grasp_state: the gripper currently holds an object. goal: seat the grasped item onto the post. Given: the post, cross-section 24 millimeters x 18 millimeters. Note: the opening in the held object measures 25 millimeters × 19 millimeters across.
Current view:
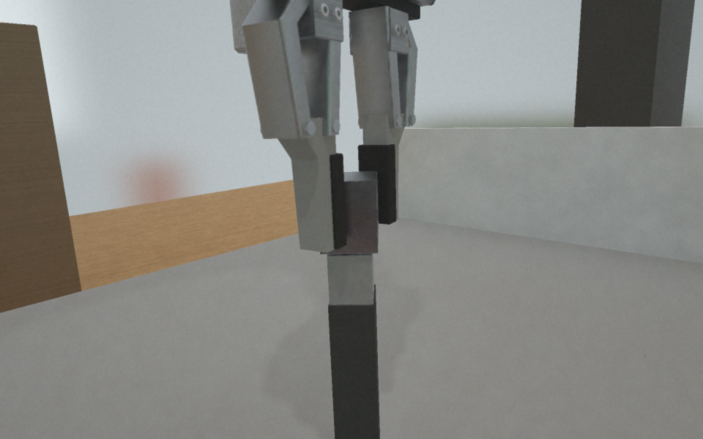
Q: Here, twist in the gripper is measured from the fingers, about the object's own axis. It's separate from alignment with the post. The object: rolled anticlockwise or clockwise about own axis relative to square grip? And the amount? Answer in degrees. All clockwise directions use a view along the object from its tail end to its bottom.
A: 27 degrees anticlockwise

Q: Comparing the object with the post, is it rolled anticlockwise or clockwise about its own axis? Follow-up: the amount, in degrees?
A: 0 degrees

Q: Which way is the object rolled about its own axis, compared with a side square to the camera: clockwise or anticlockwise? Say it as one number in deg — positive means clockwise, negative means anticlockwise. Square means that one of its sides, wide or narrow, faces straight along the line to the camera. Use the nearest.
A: +4

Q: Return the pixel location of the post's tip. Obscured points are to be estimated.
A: (351, 247)

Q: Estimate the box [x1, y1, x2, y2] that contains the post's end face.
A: [326, 239, 373, 256]

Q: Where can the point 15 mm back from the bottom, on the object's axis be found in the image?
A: (349, 209)

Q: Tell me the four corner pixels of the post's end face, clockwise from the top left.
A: (332, 240), (373, 239), (371, 255), (326, 256)

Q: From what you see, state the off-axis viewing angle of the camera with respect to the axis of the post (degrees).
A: 74

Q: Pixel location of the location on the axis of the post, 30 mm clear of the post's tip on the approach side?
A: (348, 176)

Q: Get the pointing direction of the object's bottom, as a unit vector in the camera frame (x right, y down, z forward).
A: [0.04, 0.98, 0.22]

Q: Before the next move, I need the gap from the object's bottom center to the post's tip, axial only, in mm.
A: 1.4

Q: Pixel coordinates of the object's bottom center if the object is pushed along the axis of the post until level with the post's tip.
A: (351, 247)
